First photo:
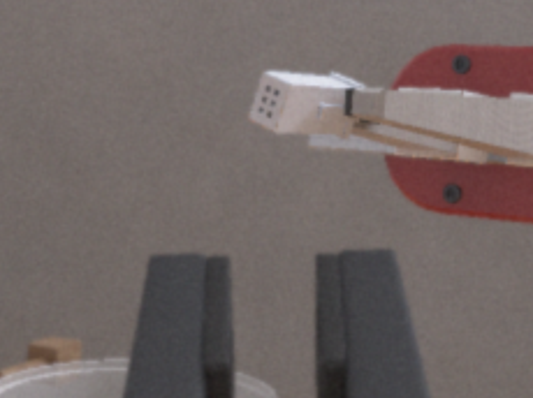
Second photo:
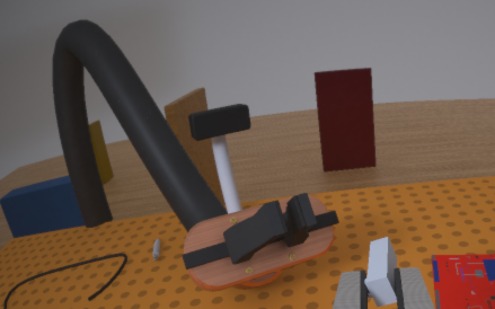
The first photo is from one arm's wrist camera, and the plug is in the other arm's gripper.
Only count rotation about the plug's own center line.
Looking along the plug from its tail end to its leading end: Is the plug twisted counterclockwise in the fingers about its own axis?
yes
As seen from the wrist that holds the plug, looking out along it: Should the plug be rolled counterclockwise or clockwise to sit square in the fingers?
clockwise
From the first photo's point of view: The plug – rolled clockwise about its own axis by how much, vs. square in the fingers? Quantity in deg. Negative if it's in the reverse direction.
+18
